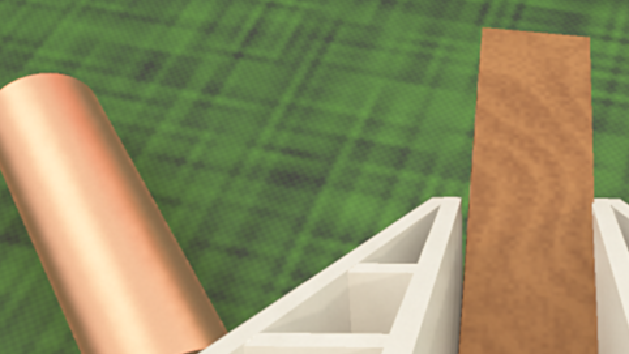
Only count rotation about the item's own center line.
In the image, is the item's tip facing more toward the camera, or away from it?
away

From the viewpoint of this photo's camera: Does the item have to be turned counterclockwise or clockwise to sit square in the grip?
counterclockwise
